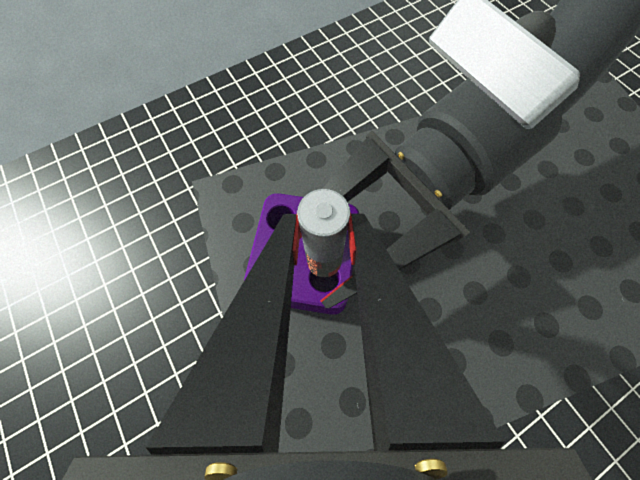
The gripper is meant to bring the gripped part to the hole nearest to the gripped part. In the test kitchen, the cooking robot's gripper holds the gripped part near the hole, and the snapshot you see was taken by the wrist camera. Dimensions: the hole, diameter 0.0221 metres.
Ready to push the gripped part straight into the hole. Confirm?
Yes. It's lined up and straight, so push it straight in.
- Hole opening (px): (324, 277)
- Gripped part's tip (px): (324, 260)
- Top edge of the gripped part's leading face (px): (324, 244)
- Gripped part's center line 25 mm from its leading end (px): (324, 247)
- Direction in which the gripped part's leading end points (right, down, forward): [0.00, 0.35, 0.94]
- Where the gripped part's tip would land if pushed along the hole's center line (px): (324, 277)
